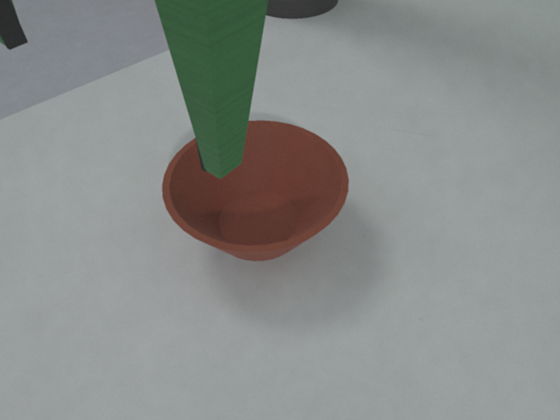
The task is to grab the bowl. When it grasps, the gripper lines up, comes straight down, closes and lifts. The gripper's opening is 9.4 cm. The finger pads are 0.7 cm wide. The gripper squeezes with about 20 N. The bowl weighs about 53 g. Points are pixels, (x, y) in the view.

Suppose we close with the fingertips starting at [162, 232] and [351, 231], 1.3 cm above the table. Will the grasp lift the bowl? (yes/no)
yes
